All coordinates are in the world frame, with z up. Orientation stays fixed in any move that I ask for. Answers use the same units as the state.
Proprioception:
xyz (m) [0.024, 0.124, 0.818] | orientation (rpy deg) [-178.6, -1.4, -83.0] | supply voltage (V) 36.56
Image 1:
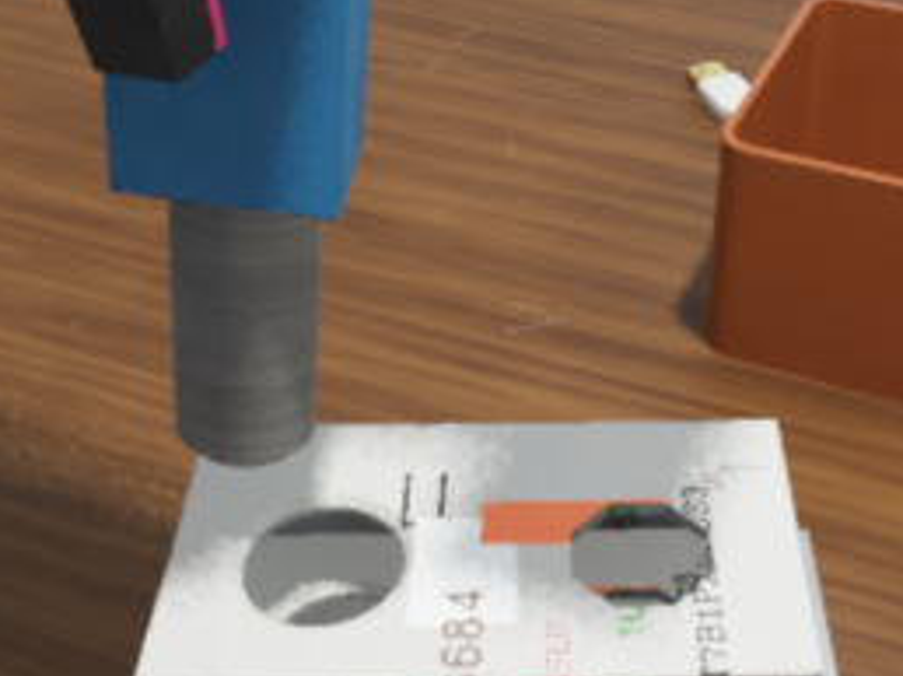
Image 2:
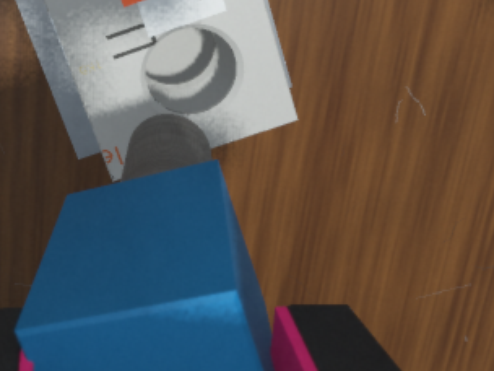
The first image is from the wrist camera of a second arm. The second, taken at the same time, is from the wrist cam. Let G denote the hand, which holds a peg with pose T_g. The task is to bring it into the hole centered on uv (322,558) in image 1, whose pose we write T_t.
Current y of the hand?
0.124

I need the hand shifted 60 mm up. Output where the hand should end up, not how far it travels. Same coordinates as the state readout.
[0.024, 0.124, 0.878]
